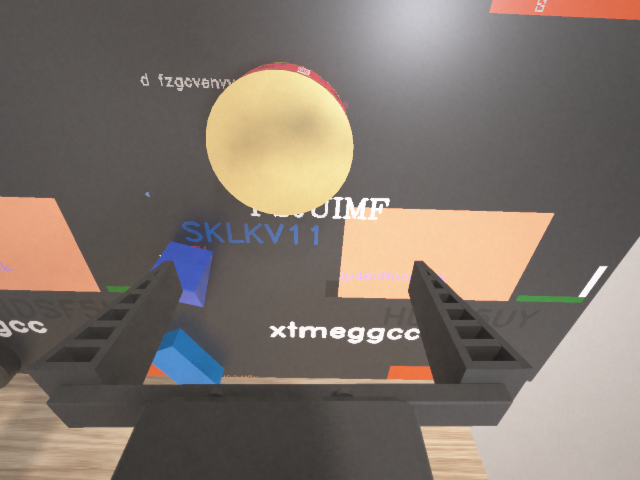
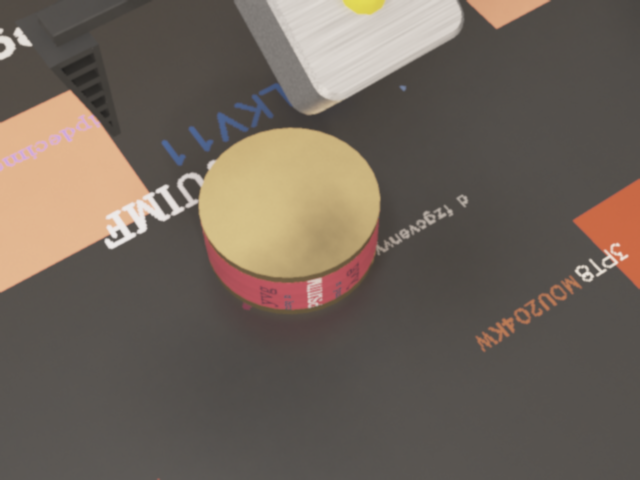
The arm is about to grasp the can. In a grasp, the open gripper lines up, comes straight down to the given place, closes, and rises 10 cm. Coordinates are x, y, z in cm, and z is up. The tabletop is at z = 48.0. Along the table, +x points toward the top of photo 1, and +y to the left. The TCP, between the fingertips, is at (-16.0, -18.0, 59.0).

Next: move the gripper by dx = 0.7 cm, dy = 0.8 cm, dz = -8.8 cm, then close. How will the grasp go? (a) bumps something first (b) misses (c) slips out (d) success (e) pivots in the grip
d
